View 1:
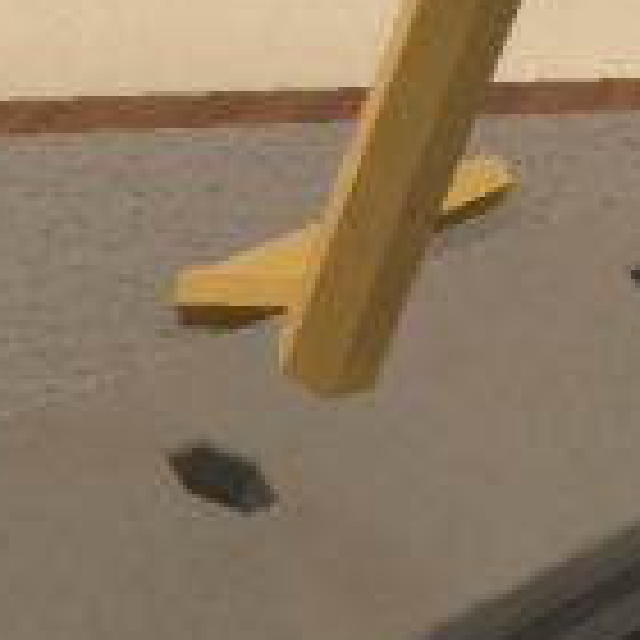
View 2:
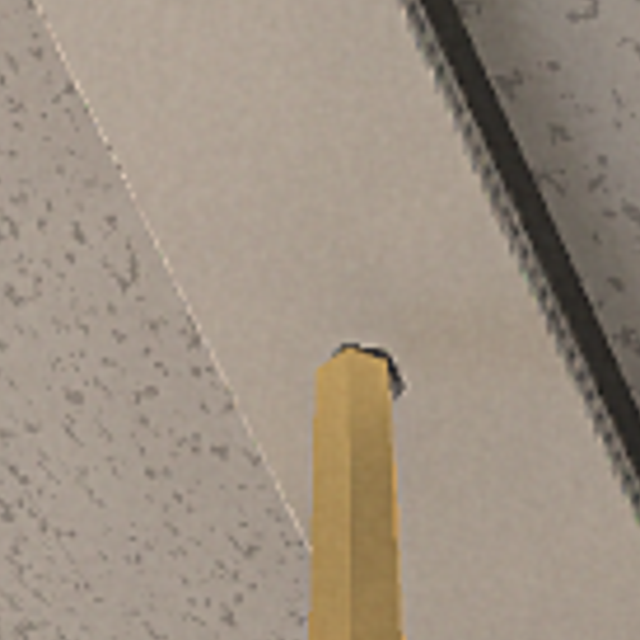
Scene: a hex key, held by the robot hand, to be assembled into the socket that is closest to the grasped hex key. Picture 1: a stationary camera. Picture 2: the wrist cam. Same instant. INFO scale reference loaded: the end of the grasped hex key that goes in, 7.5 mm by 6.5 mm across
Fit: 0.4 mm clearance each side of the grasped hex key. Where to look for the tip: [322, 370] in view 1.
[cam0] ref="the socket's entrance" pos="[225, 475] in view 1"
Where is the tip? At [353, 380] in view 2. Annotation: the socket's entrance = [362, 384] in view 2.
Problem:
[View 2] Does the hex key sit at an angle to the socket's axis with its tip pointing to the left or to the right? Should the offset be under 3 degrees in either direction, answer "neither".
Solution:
Left
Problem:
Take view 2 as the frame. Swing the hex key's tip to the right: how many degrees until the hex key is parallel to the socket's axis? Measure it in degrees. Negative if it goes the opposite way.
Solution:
5
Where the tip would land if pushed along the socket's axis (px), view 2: [359, 340]
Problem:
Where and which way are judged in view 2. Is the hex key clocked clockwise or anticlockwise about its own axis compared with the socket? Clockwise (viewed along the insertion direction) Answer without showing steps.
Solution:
Clockwise
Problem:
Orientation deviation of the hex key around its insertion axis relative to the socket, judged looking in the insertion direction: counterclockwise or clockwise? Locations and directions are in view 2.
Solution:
clockwise
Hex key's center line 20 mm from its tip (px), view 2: [356, 518]
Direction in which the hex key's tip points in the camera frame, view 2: [0.02, -0.36, 0.93]
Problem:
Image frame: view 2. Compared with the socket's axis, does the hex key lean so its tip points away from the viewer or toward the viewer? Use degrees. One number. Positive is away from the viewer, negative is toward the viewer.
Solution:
-7
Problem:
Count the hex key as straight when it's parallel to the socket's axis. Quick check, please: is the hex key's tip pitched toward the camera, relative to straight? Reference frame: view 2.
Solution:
Yes
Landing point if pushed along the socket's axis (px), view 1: [276, 474]
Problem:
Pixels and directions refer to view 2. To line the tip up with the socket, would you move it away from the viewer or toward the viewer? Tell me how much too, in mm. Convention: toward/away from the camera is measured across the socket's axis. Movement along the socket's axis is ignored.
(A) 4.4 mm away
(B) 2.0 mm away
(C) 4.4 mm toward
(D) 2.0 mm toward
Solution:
A
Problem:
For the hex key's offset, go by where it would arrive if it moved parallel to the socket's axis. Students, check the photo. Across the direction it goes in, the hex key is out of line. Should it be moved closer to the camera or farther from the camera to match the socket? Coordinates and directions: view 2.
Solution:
Farther
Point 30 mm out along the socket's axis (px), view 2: [339, 549]
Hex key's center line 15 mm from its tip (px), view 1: [387, 198]
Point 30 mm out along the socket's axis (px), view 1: [386, 109]
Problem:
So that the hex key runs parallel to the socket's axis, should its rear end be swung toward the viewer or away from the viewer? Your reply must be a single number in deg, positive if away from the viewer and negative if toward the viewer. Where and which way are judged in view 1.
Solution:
8
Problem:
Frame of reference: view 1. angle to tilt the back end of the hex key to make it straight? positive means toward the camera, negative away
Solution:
-8°
